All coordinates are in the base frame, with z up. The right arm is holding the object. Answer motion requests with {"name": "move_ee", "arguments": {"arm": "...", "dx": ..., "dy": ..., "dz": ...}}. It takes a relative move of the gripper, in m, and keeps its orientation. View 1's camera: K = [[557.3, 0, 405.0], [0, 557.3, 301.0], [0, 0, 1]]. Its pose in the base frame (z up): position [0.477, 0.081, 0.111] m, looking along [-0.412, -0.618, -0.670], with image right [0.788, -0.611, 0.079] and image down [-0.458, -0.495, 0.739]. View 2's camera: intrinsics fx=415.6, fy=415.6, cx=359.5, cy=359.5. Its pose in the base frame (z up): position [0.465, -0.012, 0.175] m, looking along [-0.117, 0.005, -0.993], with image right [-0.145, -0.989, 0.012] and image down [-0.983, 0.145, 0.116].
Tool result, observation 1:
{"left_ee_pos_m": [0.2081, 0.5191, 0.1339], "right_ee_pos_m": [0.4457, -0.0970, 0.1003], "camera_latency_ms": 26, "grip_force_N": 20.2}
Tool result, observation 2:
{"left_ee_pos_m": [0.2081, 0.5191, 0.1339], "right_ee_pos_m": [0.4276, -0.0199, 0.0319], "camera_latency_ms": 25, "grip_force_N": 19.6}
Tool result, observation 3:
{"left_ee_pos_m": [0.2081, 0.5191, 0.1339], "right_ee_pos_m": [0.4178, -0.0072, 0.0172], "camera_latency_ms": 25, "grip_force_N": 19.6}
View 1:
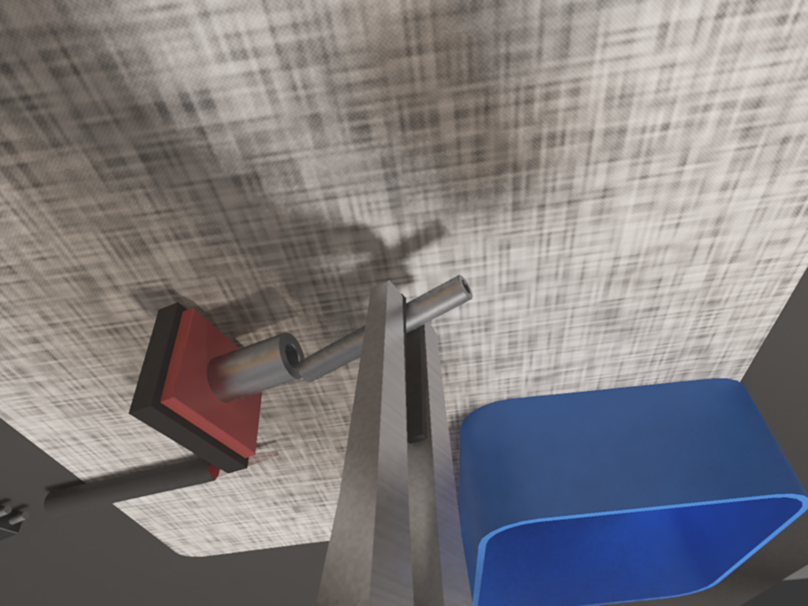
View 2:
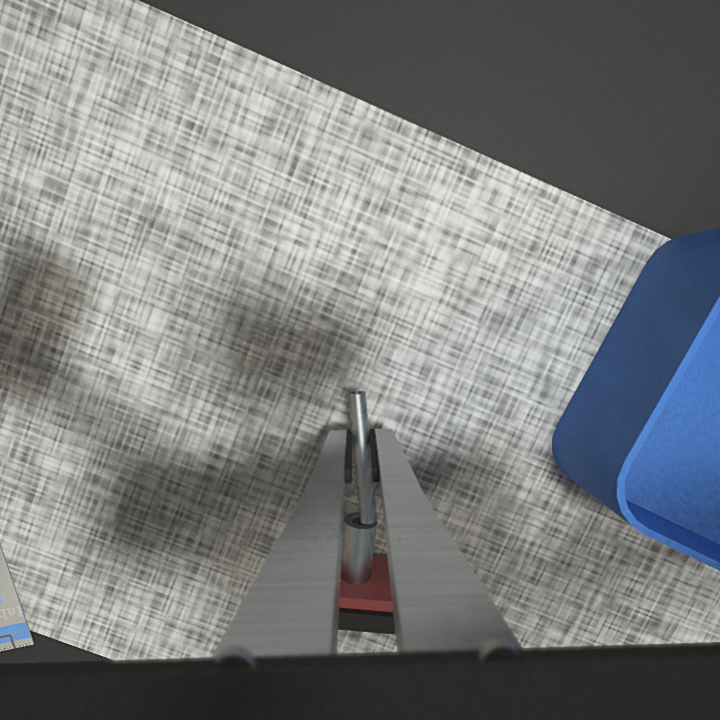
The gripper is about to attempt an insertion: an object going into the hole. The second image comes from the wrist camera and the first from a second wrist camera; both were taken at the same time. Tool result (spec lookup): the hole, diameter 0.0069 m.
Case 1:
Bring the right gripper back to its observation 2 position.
{"name": "move_ee", "arguments": {"arm": "right", "dx": 0.0098, "dy": -0.0127, "dz": 0.0147}}
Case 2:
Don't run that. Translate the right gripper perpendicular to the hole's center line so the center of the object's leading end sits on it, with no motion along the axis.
{"name": "move_ee", "arguments": {"arm": "right", "dx": 0.0007, "dy": 0.0028, "dz": -0.0044}}
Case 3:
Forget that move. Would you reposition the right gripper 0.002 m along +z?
{"name": "move_ee", "arguments": {"arm": "right", "dx": 0.0000, "dy": 0.0000, "dz": 0.0020}}
